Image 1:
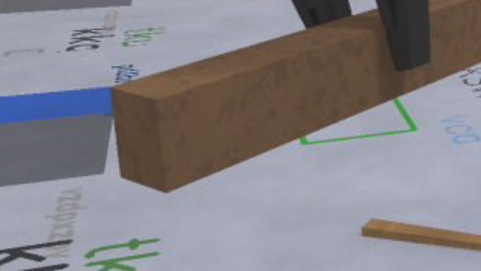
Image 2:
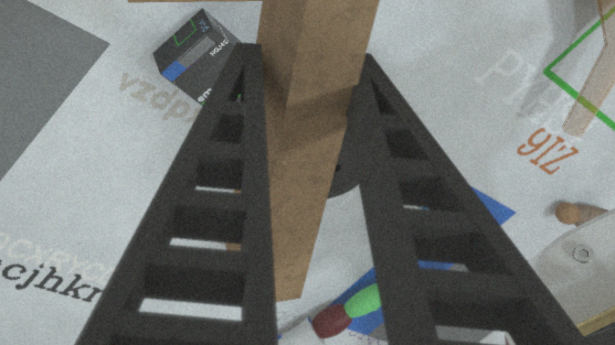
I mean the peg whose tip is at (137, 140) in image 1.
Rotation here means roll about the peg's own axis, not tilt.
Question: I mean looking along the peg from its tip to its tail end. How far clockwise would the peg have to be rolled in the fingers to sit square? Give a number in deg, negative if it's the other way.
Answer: -17
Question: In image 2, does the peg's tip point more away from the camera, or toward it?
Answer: Away
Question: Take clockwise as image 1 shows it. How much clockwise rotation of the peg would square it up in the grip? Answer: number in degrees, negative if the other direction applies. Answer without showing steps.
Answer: -17
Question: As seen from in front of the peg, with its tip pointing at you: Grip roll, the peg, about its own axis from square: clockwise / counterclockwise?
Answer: Clockwise
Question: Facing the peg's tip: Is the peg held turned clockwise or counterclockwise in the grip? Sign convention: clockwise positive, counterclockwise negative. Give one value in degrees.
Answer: 17
